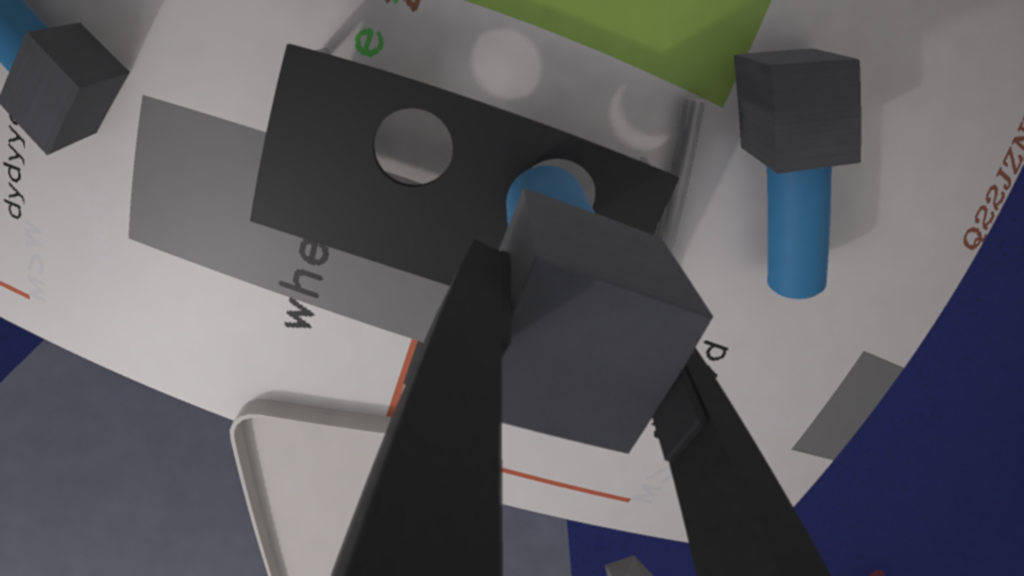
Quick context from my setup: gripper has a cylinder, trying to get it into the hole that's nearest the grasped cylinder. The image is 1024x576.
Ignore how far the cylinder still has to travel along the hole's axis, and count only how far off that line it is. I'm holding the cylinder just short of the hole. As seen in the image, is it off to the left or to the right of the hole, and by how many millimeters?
To the left, 4.2 mm
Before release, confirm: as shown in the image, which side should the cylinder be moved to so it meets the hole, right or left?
Right
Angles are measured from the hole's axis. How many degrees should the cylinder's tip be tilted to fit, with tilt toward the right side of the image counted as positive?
2°
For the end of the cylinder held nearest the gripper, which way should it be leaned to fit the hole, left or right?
left
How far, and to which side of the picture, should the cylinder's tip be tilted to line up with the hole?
2° to the right
